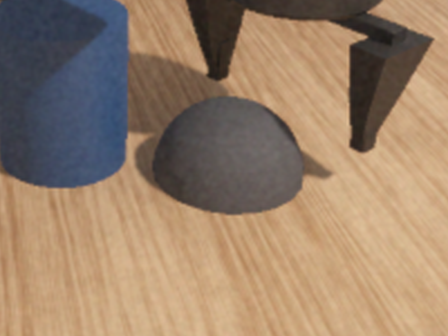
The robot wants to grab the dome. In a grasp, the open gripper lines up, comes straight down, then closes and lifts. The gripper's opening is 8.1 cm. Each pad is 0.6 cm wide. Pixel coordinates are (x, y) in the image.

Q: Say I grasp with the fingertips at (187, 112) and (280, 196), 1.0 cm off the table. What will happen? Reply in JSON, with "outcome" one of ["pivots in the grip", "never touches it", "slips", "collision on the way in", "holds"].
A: {"outcome": "holds"}
